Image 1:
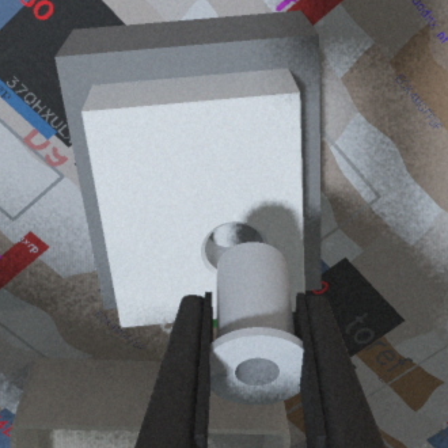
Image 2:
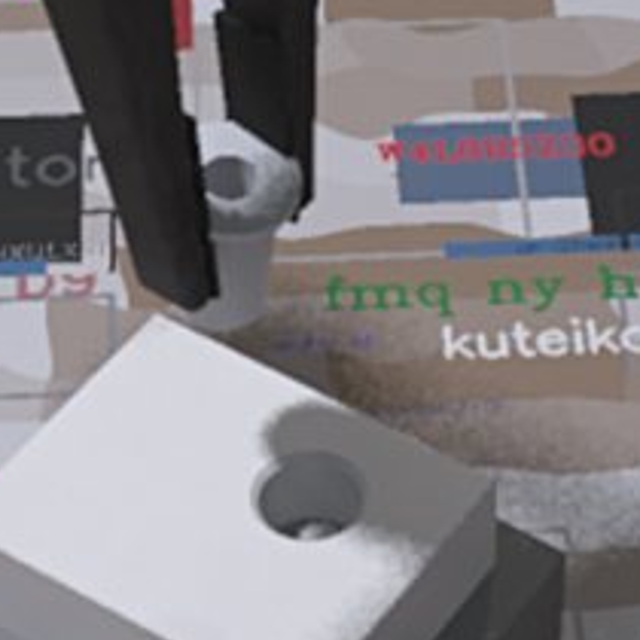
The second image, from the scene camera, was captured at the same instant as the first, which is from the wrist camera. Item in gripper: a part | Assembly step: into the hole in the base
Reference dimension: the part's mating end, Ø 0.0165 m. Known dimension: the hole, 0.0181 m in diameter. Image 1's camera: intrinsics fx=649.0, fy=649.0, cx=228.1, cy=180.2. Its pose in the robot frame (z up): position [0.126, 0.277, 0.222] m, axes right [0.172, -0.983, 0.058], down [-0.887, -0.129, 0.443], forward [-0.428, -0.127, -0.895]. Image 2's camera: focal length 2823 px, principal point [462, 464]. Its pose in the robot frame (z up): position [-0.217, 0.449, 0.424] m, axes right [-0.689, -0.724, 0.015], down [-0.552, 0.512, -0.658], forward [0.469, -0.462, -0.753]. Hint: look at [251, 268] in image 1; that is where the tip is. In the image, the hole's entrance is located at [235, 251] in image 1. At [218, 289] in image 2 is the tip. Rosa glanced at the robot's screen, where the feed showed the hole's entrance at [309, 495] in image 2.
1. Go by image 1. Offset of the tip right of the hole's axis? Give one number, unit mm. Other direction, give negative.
3.8
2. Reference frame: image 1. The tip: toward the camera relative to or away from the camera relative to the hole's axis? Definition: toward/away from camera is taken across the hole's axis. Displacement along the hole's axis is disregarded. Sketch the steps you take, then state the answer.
Image 1: tip at [251, 268], hole at [235, 251]
Image 2: tip at [218, 289], hole at [309, 495]
Let g be the gap along the axis, d the offset away from image 1's camera, and s the offset to the right in image 1
s ≈ 3.8 mm
In image 1 it looks 4.4 mm out along the axis: 0.54 g + 0.84 d - 0.01 s = 4.4
In image 2 it looks 34.4 mm out along the axis: 0.65 g - 0.41 d + 0.64 s = 34.4
Solving: g = 37.4 mm, d = -18.7 mm
Answer: Toward
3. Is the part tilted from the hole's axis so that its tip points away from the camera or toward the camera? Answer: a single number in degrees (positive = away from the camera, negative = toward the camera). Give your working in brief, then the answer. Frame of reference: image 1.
Tip at [251, 268]
20 mm back along its center line: [255, 335]
If it were straight, that would be at [260, 322]
The difference has a component of 13.1 px away from the camera
At about 3.77 px/mm, that's 13.1 / 3.77 = 3.5 mm
Its tail end leans asin(3.5 / 20) = 10° that way, so its tip points toward the camera
Answer: -10
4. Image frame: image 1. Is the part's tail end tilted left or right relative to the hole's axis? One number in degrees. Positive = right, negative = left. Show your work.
Tip at [251, 268]
20 mm back along its center line: [255, 335]
If it were straight, that would be at [260, 322]
The difference has a component of 6.8 px left
At about 4.76 px/mm, that's 6.8 / 4.76 = 1.4 mm
Its tail end leans asin(1.4 / 20) = 4° that way, so its tip points right
Answer: -4
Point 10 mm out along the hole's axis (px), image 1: [237, 270]
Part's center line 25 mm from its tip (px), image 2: [227, 195]
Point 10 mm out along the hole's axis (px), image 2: [308, 457]
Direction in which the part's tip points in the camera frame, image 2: [-0.13, 0.53, 0.84]
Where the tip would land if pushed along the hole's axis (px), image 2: [229, 440]
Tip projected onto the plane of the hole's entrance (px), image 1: [240, 195]
